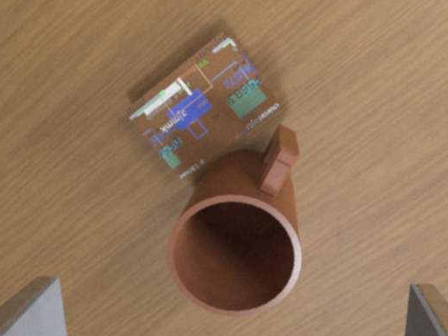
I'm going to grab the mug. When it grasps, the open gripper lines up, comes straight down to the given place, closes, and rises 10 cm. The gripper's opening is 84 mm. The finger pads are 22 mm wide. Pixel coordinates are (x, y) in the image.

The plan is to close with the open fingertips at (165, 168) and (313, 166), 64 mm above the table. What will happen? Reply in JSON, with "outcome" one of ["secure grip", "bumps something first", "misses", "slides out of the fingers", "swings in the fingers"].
{"outcome": "secure grip"}
